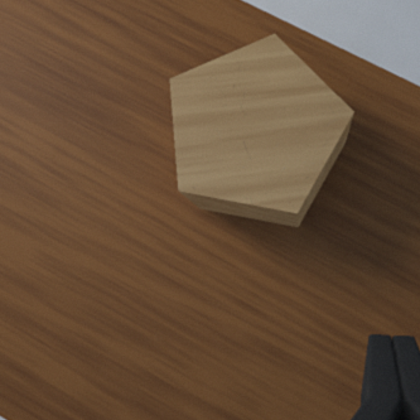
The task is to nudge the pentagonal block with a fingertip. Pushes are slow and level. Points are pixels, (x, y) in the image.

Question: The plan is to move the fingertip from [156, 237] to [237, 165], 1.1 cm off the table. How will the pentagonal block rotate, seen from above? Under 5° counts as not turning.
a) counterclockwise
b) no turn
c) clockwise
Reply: b
